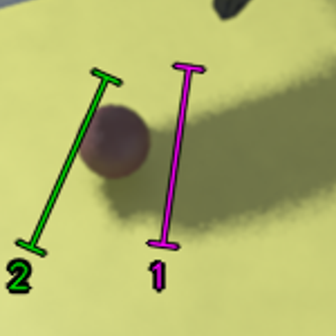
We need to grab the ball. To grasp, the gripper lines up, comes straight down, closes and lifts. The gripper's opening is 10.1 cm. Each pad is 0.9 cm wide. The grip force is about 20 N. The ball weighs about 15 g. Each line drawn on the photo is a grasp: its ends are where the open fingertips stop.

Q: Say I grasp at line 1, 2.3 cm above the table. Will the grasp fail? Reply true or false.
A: true
